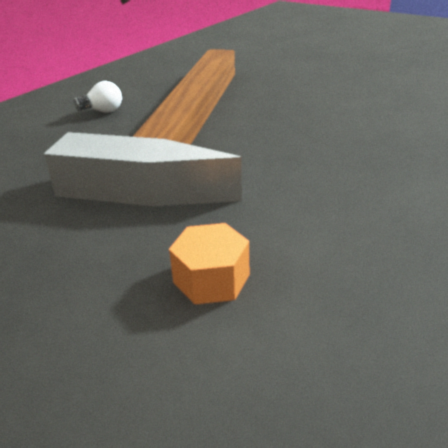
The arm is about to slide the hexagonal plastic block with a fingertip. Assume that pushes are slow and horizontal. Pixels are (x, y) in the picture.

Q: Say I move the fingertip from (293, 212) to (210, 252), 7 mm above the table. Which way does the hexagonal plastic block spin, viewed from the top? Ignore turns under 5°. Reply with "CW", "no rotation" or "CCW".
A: CCW
